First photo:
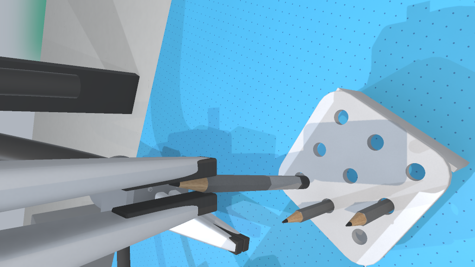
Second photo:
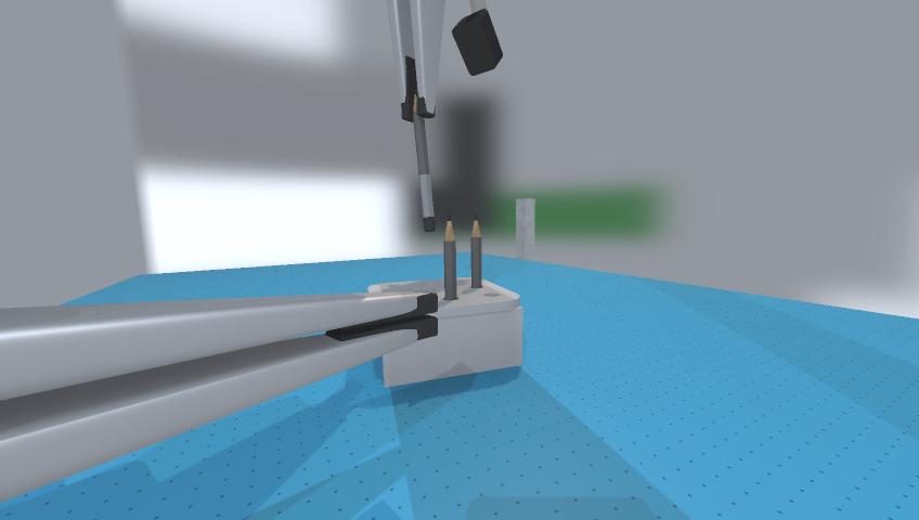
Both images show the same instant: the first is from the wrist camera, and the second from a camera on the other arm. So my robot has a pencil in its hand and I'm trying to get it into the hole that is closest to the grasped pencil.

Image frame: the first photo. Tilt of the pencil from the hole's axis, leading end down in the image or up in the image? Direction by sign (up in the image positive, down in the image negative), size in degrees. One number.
-6

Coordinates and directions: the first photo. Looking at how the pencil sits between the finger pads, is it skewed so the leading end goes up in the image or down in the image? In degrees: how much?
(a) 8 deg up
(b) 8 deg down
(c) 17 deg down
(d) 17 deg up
b

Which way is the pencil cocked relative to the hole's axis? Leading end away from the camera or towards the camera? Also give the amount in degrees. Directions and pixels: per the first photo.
away, 4 deg

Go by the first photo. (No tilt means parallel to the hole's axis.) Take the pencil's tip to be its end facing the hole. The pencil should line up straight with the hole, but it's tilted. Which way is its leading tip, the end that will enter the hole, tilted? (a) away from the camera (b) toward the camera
a

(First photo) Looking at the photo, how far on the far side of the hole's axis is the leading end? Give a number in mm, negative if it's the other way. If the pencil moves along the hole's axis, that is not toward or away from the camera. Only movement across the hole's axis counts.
+7.7

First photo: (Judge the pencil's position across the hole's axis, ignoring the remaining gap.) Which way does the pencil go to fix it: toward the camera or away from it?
Toward the camera, 7.7 mm.

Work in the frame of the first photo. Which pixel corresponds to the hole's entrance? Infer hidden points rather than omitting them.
(350, 175)

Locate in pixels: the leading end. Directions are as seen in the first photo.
(304, 182)

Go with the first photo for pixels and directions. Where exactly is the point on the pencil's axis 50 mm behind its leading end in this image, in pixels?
(249, 182)

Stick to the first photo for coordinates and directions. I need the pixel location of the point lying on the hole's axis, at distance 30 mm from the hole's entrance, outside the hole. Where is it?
(327, 181)

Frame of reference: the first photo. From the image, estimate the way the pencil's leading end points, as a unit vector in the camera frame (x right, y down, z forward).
[0.67, 0.10, 0.73]

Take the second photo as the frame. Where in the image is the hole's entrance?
(439, 290)

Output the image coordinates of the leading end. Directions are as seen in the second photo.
(430, 231)

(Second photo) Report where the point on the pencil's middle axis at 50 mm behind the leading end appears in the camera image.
(422, 156)

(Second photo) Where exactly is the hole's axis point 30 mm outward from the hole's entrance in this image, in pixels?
(438, 247)

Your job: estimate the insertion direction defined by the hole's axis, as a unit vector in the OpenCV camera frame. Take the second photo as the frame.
[0.02, 0.99, 0.12]

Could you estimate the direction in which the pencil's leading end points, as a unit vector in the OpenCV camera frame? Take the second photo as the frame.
[0.10, 0.99, 0.02]

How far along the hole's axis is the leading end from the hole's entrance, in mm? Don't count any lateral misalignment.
41.3 mm

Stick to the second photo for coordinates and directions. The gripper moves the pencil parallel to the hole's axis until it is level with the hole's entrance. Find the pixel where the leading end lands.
(431, 292)

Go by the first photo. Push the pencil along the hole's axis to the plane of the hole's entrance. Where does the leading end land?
(338, 174)
